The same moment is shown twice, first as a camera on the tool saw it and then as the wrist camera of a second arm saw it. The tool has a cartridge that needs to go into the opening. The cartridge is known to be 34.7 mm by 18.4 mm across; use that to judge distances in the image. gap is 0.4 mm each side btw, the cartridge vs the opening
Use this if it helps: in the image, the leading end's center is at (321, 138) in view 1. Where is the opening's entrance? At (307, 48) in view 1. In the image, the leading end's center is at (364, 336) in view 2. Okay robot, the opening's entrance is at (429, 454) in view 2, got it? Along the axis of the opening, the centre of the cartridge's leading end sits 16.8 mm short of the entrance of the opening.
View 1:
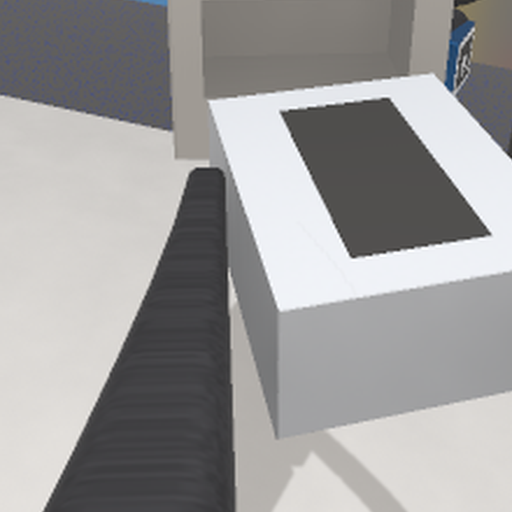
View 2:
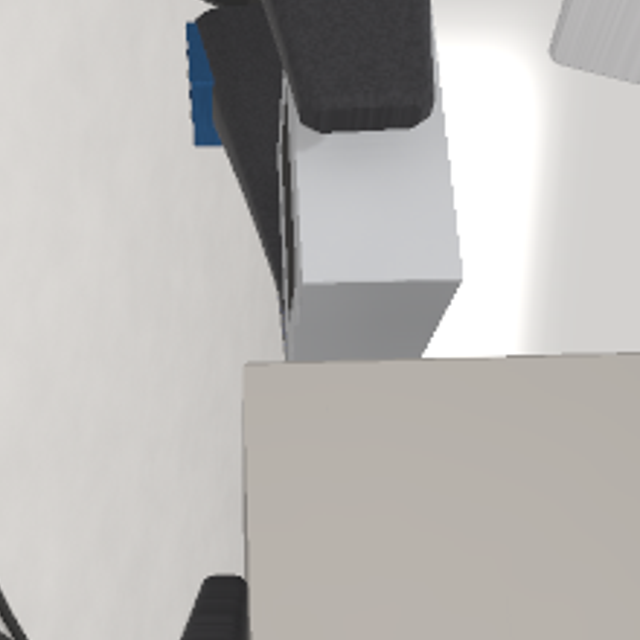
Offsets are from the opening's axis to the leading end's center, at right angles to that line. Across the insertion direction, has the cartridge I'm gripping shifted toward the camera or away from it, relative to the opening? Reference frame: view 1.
It has shifted away from the camera.
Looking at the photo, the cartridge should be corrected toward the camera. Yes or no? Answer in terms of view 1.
Yes
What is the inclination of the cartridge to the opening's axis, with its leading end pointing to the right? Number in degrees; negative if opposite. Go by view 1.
-10
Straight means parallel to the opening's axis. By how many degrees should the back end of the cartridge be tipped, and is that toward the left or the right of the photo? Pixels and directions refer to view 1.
10°, toward the left.
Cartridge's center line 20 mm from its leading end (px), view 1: (370, 228)
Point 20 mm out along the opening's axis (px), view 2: (409, 315)
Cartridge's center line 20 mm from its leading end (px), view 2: (354, 200)
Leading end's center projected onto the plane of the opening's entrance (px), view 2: (377, 454)
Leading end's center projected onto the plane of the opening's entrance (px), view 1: (307, 81)
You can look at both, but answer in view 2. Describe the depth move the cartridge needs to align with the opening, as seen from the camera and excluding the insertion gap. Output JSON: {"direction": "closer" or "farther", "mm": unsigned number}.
{"direction": "farther", "mm": 1.5}
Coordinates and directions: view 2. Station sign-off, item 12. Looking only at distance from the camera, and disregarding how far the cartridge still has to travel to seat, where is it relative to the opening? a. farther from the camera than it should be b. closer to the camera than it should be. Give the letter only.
b
